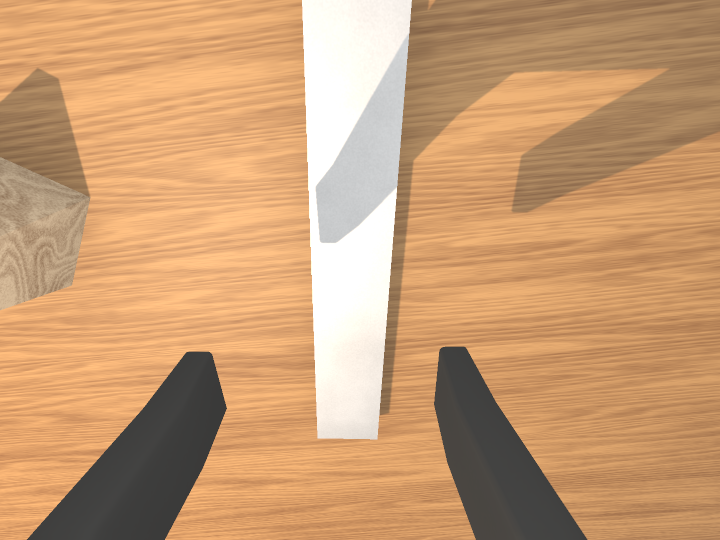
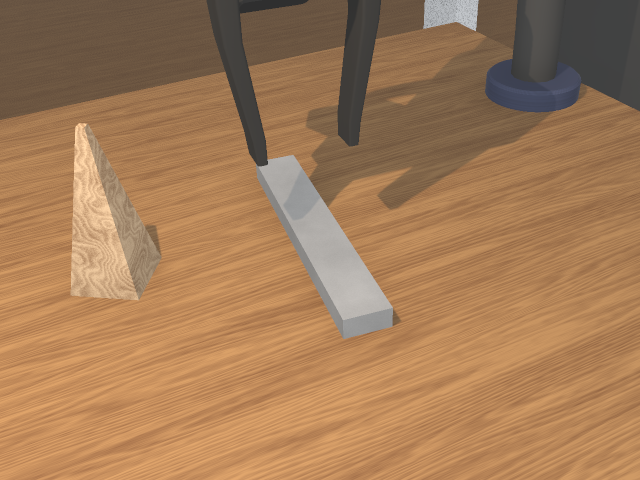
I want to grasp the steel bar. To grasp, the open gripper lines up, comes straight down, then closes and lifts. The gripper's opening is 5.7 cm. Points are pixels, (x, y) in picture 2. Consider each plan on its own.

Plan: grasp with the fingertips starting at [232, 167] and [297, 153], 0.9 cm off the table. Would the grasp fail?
Yes.

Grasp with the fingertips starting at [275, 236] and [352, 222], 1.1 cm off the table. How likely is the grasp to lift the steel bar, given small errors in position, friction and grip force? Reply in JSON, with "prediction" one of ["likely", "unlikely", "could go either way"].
{"prediction": "likely"}

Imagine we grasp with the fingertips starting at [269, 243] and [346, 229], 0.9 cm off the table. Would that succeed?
Yes
